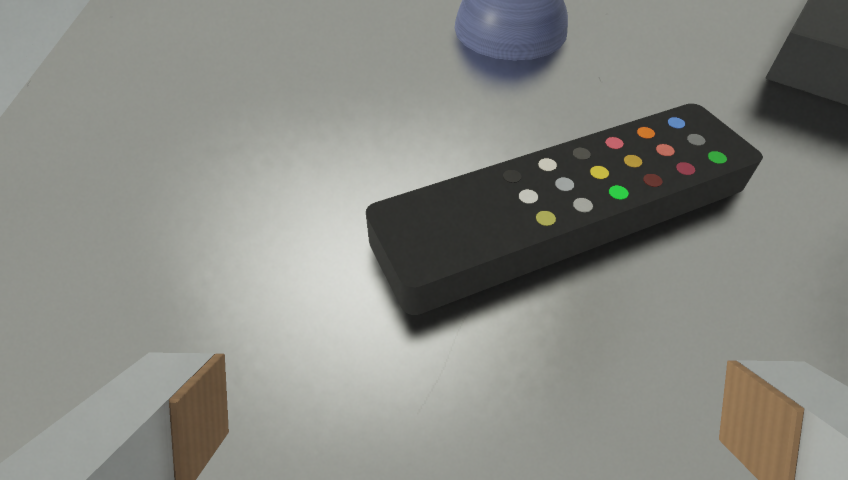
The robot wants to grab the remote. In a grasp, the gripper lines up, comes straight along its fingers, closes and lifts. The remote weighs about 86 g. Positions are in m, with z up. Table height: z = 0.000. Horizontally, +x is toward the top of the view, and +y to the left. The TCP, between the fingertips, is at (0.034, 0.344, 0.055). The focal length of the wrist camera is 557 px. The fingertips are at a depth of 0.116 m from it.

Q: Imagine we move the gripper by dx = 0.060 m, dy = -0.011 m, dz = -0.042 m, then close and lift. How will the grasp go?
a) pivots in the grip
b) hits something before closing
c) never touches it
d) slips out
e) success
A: d

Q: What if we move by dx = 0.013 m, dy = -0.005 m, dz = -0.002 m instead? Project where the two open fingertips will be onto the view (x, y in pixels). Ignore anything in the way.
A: (263, 344) and (718, 350)

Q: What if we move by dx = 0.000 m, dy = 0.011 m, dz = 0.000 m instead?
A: (176, 392) and (670, 399)
